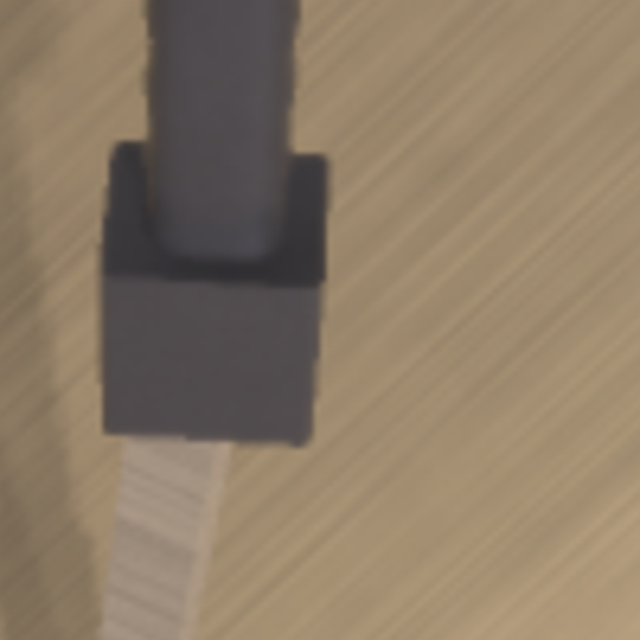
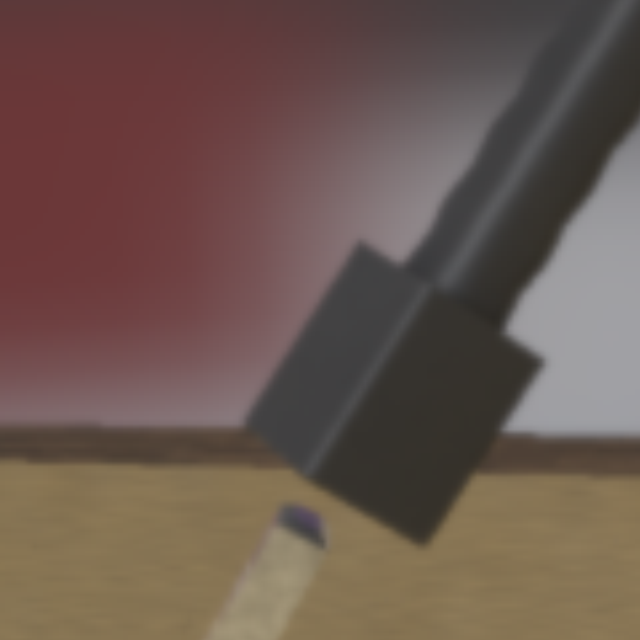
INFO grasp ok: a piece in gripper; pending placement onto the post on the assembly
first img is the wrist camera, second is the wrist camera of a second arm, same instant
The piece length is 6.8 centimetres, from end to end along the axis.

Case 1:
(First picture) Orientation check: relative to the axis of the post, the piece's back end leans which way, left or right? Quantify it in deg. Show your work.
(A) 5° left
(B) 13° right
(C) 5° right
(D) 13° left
Leading end at x=211, y=377
20 mm back along its center line: x=218, y=138
If it were straight, that would be at x=247, y=171
The difference has a component of 33.9 px left
At about 18.77 px/mm, that's 33.9 / 18.77 = 1.8 mm
Its back end leans asin(1.8 / 20) = 5° that way, so its leading end points right
So: A

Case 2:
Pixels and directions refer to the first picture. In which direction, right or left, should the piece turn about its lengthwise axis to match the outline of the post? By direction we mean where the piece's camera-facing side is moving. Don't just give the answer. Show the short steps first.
Across its leading end, its midline runs from x=107, y=370 to x=314, y=383
Matched to the post, that would run from x=117, y=342 to x=306, y=412
So it's rolled about 21° right
So: Left

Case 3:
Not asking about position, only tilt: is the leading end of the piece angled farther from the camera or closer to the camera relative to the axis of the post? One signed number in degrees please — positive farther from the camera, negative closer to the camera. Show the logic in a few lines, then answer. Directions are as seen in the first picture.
If it were straight, the piece would be seen about 34° from end-on
It's seen about 40° from end-on
Its back end leans 40 - 34 = 6° farther from the camera, so its leading end points closer to the camera
So: -6

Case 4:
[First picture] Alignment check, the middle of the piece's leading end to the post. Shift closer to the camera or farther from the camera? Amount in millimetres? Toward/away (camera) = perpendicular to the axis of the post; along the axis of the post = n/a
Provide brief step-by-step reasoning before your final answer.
The first picture: leading end at x=211, y=377, post at x=186, y=395
The second picture: leading end at x=331, y=486, post at x=309, y=517
Let g be the gap along the axis, d the offset away from the first picture's camera, and s the offset to the right in the first picture
s ≈ 1.3 mm
In the first picture it looks 1.3 mm out along the axis: 0.55 g + 0.84 d - 0.01 s = 1.3
In the second picture it looks 2.4 mm out along the axis: 0.98 g + 0.08 d - 0.19 s = 2.4
Solving: g = 2.7 mm, d = -0.2 mm
So: Farther, 0.2 mm
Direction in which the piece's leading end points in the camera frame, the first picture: [-0.06, 0.58, 0.81]
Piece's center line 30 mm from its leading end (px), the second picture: x=588, y=87
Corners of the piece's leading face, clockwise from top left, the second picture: x=237, y=421, x=359, y=493, x=428, y=553, x=301, y=479
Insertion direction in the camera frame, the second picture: [-0.49, 0.86, 0.15]
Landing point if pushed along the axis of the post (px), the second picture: x=311, y=522
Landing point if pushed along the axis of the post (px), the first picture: x=206, y=401

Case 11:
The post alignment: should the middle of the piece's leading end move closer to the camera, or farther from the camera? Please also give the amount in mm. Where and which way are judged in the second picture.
Farther, 1.3 mm

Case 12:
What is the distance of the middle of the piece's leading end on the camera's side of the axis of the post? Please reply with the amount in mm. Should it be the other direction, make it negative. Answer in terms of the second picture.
1.3
